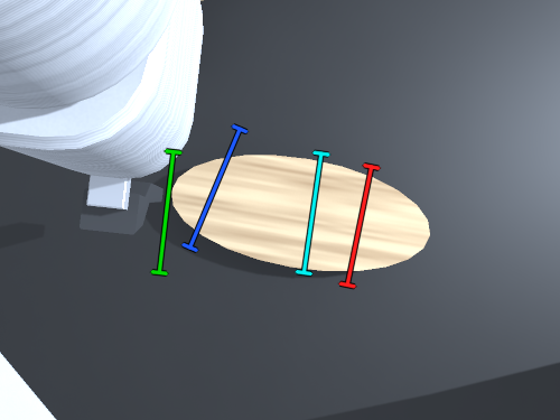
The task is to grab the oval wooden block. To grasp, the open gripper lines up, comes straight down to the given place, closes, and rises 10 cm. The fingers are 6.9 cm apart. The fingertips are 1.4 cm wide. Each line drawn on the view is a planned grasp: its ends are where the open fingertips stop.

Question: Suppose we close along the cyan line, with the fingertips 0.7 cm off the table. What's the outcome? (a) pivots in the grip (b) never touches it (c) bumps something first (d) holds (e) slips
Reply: d
